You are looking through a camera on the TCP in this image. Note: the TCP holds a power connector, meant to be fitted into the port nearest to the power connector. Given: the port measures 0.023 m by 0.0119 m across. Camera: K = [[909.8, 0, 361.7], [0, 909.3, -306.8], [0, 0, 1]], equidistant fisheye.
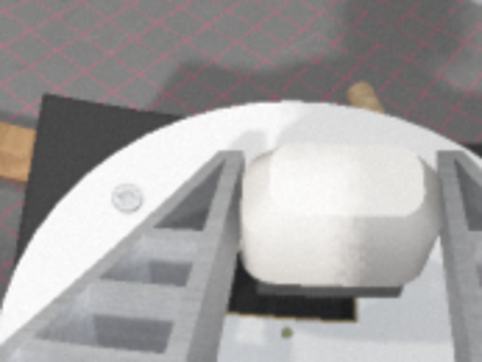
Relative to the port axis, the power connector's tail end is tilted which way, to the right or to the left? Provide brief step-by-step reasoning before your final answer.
Leading end at [328, 266]
30 mm back along its center line: [346, 183]
If it were straight, that would be at [379, 216]
The difference has a component of 31.9 px to the left
At about 7.25 px/mm, that's 31.9 / 7.25 = 4.4 mm
Its tail end leans asin(4.4 / 30) = 8° that way, so its leading end points to the right
So: Left
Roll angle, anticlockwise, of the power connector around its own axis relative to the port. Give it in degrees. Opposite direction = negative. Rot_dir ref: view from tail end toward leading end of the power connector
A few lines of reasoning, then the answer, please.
Across its leading end, its midline runs from [258, 263] to [397, 267]
Matched to the port, that would run from [258, 264] to [397, 266]
So it's rolled about 1° clockwise
So: -1
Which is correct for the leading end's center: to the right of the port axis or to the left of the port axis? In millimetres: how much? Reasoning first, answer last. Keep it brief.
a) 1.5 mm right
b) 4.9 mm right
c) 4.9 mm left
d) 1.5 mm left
Leading end at [328, 266], port at [287, 285]
Gap along the axis ≈ 8.6 mm
Pushed straight in, it lands at [316, 277]
Its miss has a component of 28.8 px to the right
Scale that way ≈ 5.88 px/mm
Offset = 28.8 / 5.88 = 4.9 mm
So: b
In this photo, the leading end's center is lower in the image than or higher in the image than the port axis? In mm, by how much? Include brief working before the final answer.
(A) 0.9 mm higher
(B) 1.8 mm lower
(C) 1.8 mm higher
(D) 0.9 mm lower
Leading end at [328, 266], port at [287, 285]
Gap along the axis ≈ 8.6 mm
Pushed straight in, it lands at [316, 277]
Its miss has a component of 9.9 px toward the top of the picture
Scale that way ≈ 5.43 px/mm
Offset = 9.9 / 5.43 = 1.8 mm
So: C
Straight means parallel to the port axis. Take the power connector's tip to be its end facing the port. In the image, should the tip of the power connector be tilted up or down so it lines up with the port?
up
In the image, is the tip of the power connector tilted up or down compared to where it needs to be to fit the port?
down
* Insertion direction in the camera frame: [-0.26, 0.74, 0.62]
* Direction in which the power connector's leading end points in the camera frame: [-0.11, 0.85, 0.51]
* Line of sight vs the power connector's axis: 24 degrees
